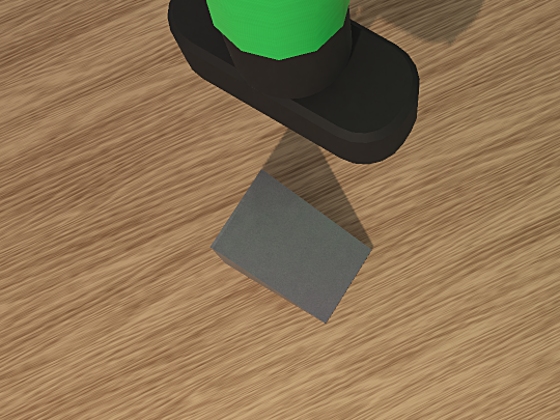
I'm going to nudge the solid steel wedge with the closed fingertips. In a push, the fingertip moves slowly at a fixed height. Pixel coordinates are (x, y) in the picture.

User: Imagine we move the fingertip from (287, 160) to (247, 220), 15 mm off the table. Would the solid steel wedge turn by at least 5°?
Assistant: Yes.
